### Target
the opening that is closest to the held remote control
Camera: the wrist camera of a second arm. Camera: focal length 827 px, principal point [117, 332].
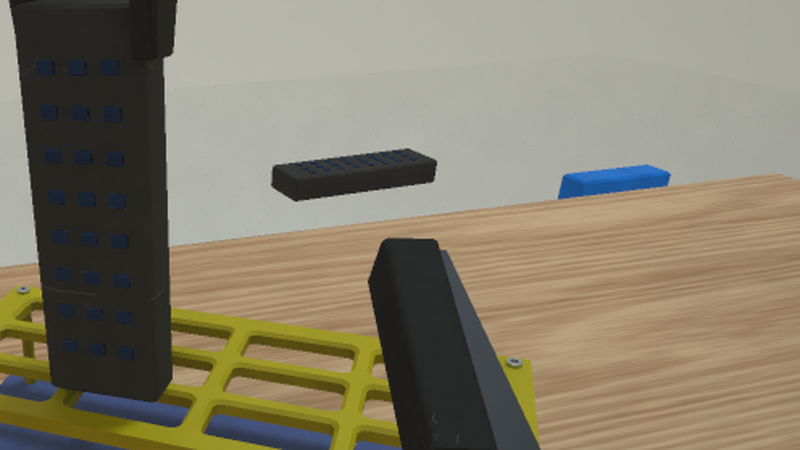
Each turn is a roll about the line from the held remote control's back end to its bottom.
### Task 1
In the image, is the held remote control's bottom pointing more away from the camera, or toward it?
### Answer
away
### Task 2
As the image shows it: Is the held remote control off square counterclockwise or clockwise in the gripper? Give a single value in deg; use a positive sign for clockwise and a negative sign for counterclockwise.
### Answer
-24
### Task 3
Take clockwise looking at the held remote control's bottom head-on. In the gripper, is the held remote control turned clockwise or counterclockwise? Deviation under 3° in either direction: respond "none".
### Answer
clockwise
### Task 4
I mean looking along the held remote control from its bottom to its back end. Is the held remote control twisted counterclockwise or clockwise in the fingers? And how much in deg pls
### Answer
clockwise, 24°
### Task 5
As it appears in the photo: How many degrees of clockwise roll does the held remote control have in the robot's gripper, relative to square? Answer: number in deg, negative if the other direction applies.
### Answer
-24
